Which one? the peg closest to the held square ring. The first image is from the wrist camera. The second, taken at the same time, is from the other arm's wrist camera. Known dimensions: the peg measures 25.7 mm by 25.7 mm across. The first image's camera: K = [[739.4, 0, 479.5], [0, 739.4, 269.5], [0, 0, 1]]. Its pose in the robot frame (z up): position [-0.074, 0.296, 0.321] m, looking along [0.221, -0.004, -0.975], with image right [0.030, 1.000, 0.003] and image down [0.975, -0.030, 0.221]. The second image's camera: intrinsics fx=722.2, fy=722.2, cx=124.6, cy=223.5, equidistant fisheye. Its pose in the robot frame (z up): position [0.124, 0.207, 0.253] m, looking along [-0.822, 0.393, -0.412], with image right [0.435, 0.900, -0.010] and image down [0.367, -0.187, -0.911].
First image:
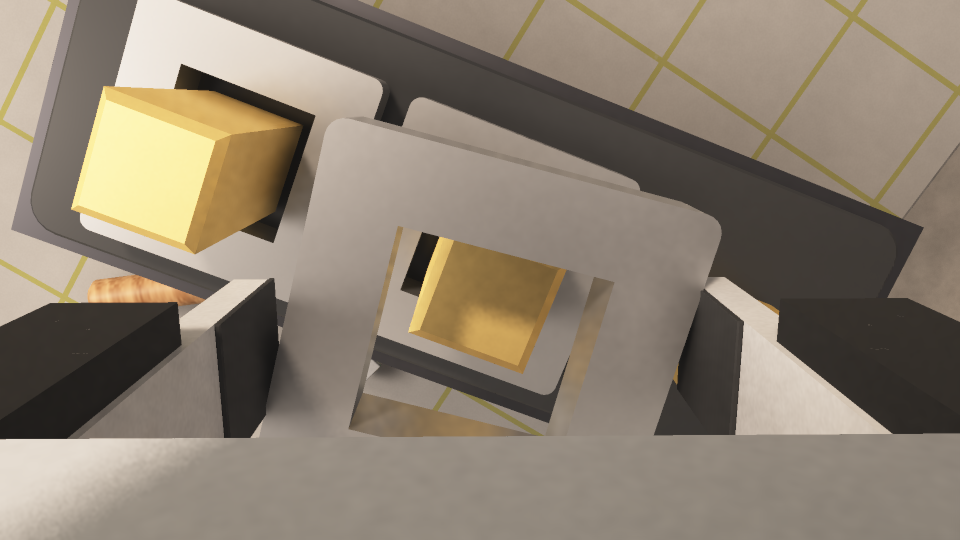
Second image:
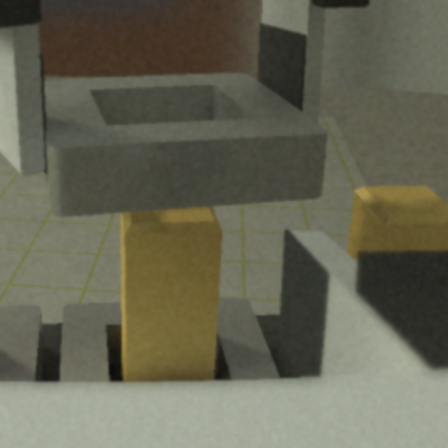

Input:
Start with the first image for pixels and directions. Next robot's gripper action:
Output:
Roll the held square ring 6° clockwise, as seen from its back end. Then push it straight on.
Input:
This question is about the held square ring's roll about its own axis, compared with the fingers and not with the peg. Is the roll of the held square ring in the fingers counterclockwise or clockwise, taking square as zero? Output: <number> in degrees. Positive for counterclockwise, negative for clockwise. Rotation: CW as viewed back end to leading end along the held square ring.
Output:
-15
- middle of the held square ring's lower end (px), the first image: (478, 328)
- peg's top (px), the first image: (488, 300)
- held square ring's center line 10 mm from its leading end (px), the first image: (478, 345)
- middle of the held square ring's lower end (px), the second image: (165, 161)
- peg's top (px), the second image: (168, 205)
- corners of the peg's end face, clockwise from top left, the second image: (127, 192), (201, 190), (214, 220), (131, 223)
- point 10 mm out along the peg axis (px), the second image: (169, 171)
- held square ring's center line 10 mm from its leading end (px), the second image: (165, 125)
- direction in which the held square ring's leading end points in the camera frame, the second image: [0.01, 0.91, 0.41]
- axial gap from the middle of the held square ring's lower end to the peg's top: 13.8 mm
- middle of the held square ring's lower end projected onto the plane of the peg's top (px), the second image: (165, 209)
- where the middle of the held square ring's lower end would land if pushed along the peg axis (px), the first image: (478, 308)
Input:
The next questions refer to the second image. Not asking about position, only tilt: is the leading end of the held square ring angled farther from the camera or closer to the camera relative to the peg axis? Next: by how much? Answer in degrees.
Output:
0°
